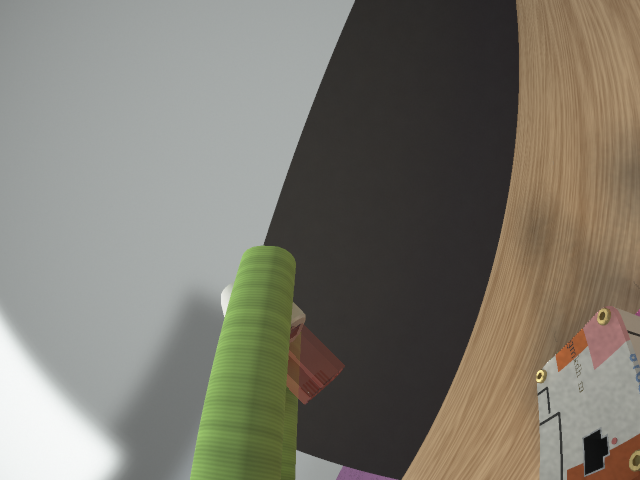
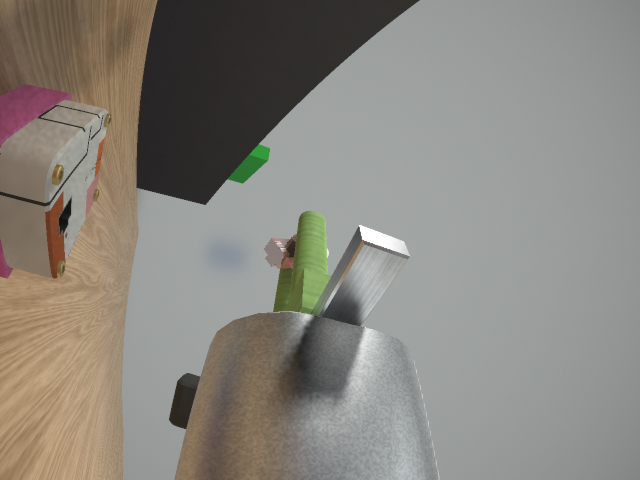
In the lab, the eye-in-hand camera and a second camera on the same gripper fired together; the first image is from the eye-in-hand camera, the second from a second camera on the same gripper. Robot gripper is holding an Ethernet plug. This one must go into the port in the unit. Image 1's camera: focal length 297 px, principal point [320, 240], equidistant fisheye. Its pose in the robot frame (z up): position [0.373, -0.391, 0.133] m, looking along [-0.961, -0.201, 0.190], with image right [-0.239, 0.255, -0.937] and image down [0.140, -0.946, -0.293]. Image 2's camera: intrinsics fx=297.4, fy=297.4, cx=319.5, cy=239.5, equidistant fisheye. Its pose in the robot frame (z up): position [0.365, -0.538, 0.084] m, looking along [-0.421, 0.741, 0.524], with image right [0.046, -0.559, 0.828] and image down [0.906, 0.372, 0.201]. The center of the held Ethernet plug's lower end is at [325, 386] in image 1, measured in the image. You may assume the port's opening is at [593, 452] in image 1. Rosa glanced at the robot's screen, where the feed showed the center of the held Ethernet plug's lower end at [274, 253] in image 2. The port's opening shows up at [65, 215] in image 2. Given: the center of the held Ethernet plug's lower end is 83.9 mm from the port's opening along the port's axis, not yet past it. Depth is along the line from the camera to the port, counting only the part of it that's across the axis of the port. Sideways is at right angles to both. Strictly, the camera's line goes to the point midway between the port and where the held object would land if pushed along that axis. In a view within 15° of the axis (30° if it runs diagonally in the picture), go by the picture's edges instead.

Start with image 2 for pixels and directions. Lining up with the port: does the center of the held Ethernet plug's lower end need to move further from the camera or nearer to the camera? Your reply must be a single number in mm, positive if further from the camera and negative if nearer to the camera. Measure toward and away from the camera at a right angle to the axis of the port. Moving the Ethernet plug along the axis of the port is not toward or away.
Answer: -3.9
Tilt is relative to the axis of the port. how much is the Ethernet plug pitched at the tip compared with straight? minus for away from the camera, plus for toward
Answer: +24.6°
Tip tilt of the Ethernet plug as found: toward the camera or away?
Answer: As found, the tip is tilted 24.6° toward the camera.
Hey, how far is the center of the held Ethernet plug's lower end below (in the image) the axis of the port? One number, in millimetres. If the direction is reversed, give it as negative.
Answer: -3.1
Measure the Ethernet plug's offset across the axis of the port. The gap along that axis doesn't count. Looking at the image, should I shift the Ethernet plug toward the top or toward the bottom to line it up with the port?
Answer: Shift it toward the bottom of the image.
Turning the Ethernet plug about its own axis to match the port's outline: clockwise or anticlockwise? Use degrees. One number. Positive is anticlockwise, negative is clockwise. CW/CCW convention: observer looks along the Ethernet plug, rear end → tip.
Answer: 0.0
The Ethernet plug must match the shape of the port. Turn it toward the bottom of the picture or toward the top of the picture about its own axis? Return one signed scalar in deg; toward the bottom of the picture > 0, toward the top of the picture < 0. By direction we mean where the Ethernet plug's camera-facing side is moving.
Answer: 0.0
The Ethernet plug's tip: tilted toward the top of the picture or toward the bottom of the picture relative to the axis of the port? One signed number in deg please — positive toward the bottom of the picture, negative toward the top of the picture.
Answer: 8.3
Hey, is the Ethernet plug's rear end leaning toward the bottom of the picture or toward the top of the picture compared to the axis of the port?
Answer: up
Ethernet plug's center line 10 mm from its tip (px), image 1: [295, 356]
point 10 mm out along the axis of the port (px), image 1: [572, 452]
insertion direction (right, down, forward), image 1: [0.94, 0.29, -0.19]
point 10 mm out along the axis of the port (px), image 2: [89, 221]
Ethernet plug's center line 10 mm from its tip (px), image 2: [289, 253]
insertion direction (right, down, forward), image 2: [-0.83, -0.20, -0.52]
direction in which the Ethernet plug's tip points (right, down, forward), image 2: [-0.55, -0.03, -0.83]
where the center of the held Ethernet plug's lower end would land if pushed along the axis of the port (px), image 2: [69, 207]
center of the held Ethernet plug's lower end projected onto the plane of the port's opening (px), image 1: [592, 437]
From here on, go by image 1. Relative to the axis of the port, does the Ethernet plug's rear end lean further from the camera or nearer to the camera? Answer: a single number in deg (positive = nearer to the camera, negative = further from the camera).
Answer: -1.5
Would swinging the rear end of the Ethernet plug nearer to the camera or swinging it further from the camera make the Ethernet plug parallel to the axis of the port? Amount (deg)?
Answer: 1.5° nearer
